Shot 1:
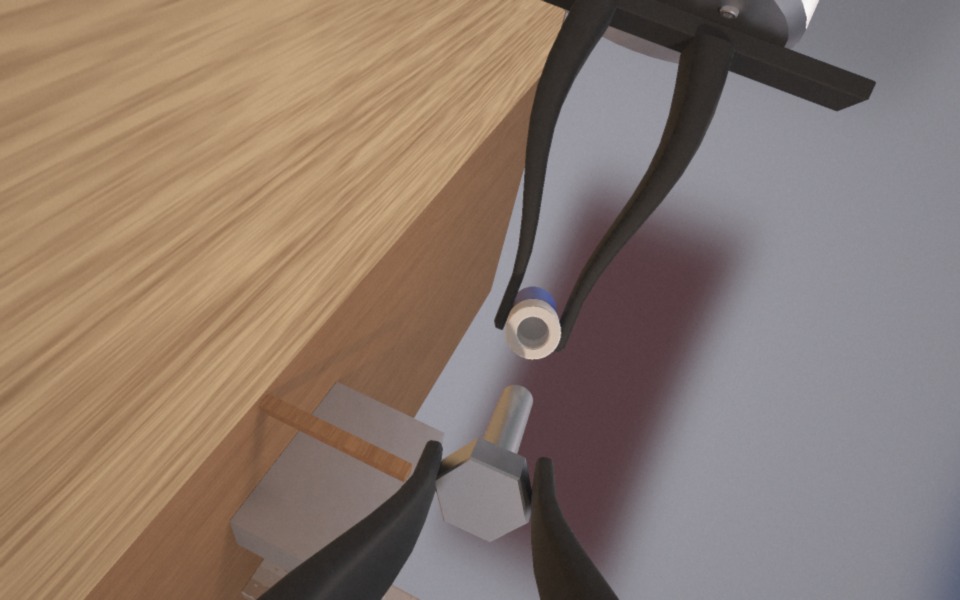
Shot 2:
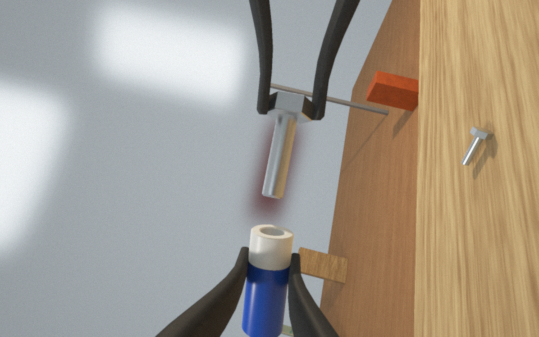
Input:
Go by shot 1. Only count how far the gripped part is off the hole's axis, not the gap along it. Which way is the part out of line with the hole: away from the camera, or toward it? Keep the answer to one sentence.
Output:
It is out of line away from the camera.
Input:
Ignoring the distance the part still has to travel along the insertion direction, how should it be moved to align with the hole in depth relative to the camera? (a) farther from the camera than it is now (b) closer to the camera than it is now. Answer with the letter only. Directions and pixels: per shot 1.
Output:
b
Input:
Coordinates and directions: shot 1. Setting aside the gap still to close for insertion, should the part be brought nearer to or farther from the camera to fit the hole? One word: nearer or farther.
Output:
nearer
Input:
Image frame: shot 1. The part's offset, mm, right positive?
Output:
-3.8 mm
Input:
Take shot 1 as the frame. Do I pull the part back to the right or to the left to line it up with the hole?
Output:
right
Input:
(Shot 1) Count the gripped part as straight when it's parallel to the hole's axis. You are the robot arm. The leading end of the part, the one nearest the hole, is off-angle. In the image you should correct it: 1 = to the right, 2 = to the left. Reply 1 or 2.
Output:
2
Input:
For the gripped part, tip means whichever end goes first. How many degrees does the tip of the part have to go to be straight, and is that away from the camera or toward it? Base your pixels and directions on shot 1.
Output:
12°, away from the camera
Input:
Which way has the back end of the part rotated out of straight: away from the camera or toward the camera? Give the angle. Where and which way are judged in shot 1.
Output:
Away from the camera, 12°
